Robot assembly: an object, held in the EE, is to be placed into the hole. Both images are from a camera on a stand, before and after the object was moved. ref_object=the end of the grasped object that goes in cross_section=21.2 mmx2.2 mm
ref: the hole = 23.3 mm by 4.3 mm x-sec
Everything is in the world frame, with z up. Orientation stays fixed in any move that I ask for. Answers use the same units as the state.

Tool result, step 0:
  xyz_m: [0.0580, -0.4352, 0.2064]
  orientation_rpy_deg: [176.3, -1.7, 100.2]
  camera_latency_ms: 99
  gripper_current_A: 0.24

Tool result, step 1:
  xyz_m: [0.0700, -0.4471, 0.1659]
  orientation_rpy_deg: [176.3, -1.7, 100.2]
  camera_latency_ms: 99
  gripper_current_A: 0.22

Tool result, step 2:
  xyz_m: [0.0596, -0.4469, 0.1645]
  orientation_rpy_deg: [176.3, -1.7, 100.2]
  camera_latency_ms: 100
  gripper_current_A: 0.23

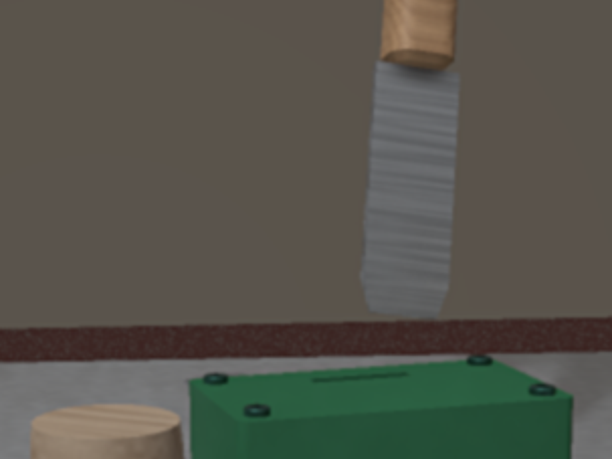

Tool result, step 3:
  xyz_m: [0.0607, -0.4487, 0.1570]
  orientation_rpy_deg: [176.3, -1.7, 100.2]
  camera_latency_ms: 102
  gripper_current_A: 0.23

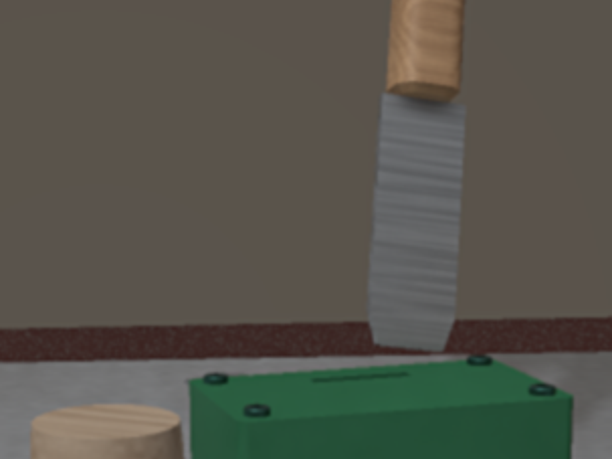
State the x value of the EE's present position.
0.0607
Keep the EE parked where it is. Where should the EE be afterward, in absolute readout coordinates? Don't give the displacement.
[0.0607, -0.4487, 0.1570]
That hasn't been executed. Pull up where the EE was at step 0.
[0.0580, -0.4352, 0.2064]
